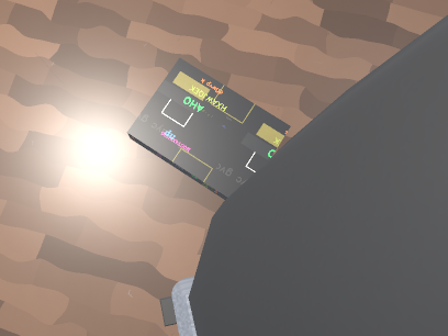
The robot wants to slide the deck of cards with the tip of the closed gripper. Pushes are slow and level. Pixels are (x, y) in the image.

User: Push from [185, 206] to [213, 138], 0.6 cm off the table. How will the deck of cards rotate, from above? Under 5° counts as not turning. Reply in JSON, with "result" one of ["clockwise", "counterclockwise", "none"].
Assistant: {"result": "counterclockwise"}
